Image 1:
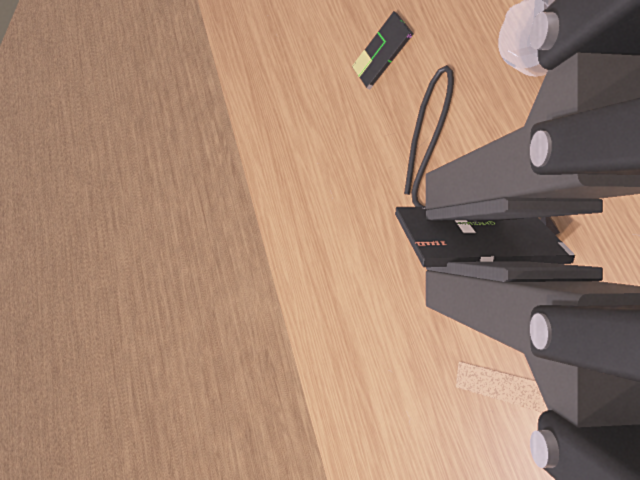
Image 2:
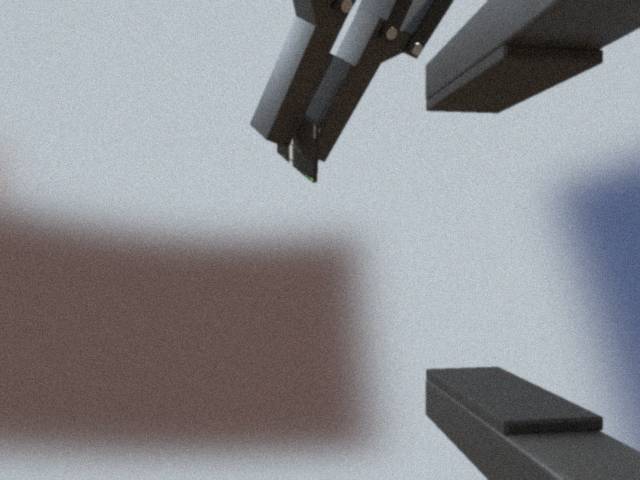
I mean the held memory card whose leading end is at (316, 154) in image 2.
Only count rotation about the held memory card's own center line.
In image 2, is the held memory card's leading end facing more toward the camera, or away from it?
toward
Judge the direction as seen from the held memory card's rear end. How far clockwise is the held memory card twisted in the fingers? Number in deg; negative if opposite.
+28.2
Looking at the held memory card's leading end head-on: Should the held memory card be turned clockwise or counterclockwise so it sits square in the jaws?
clockwise
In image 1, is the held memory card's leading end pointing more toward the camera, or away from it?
away
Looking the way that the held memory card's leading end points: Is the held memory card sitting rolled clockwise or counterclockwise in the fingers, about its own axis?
clockwise
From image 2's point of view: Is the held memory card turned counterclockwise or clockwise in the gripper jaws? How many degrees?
28.2° counterclockwise
